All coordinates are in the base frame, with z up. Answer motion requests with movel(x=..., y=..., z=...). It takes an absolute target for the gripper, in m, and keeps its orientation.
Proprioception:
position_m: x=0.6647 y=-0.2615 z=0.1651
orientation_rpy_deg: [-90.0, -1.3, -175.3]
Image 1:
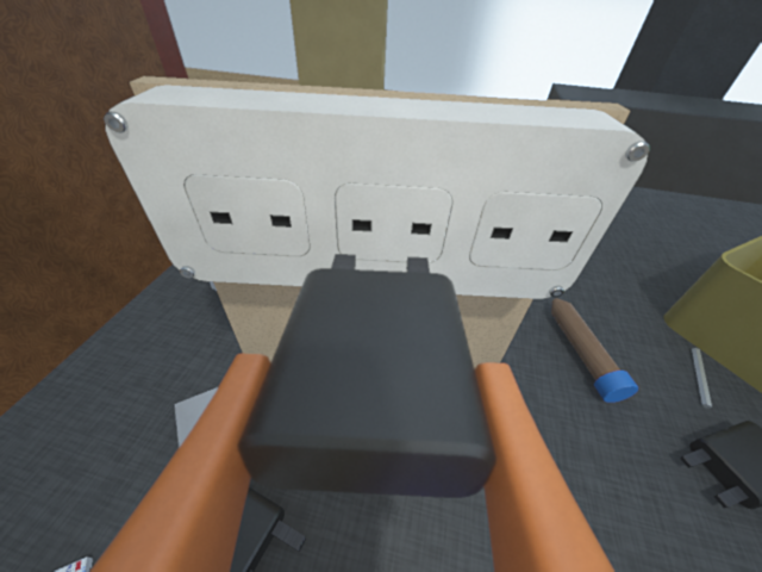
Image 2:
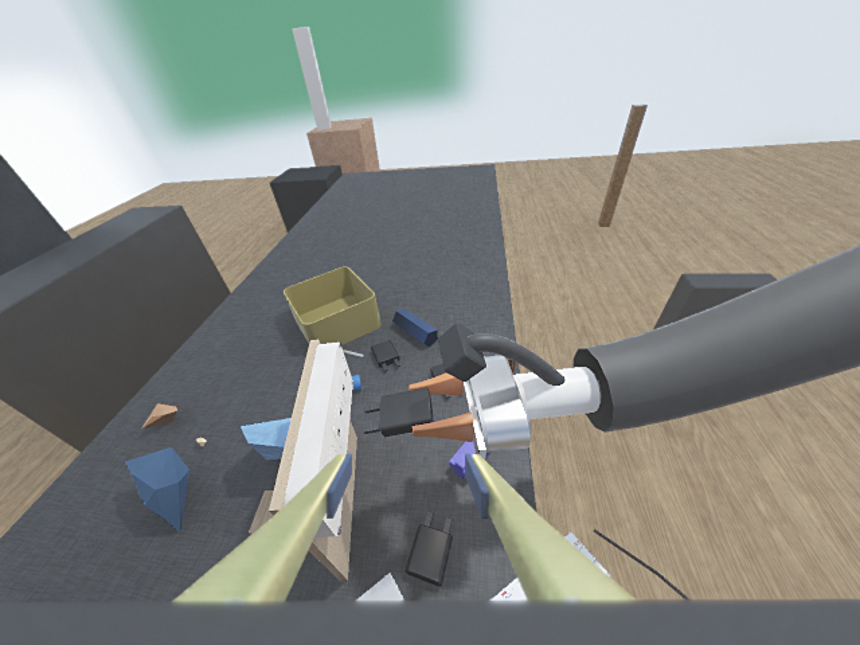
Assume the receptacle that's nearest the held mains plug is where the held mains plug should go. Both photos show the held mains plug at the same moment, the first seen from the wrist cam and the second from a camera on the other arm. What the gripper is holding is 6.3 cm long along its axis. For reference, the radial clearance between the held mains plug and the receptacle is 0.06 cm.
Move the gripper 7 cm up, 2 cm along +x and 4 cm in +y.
movel(x=0.6847, y=-0.2215, z=0.2351)
